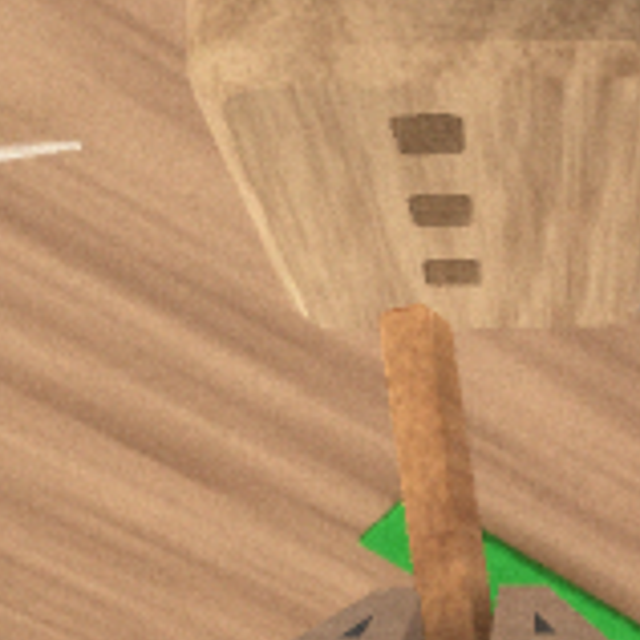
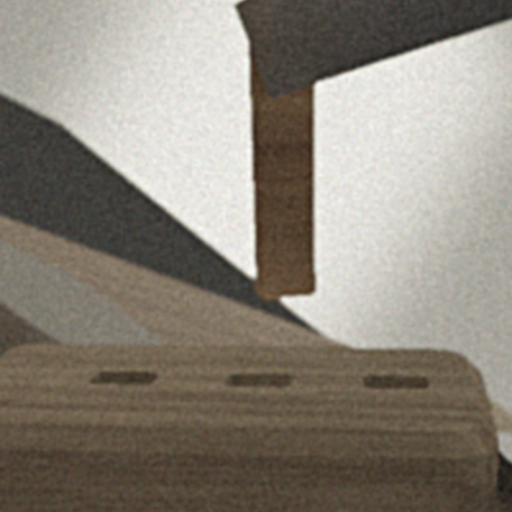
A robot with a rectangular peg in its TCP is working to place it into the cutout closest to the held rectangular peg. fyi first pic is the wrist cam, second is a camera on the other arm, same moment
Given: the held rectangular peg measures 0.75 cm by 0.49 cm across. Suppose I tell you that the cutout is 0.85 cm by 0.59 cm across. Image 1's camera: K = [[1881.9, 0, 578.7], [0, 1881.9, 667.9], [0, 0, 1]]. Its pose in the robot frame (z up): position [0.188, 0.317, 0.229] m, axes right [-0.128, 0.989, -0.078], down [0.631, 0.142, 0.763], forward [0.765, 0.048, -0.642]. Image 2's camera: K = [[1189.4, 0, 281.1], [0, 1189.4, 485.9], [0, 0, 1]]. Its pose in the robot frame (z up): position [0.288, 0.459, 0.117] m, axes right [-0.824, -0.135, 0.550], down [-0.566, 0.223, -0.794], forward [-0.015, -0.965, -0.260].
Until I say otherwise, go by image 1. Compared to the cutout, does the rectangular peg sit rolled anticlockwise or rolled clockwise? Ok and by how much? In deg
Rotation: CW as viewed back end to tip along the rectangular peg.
anticlockwise, 16 degrees
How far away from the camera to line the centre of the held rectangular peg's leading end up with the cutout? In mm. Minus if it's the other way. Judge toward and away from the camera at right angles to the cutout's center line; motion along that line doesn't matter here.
+3.2
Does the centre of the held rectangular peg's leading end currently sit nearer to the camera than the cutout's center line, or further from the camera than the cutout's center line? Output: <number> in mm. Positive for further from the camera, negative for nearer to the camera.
-3.2
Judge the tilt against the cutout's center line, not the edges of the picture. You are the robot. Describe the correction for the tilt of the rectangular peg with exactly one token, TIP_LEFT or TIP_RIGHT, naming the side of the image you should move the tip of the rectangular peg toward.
TIP_RIGHT
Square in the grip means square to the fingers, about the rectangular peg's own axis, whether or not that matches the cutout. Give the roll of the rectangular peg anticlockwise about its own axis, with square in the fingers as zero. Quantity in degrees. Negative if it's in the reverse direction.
+16
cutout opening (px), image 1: [441, 211]
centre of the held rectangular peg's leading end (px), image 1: [414, 316]
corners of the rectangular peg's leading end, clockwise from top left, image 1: [382, 311], [422, 302], [445, 320], [407, 329]
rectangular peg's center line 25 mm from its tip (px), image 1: [453, 587]
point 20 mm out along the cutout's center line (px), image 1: [445, 423]
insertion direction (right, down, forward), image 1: [-0.02, -0.99, 0.11]
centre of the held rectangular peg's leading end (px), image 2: [285, 293]
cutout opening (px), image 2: [259, 380]
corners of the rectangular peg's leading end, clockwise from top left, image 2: [258, 290], [306, 286], [313, 296], [263, 300]
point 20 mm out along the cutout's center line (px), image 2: [256, 225]
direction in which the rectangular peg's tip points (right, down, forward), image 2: [0.02, 0.87, 0.49]
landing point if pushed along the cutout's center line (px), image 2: [286, 375]
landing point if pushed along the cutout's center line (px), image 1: [412, 198]
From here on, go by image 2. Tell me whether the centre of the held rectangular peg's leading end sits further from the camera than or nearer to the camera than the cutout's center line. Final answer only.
further
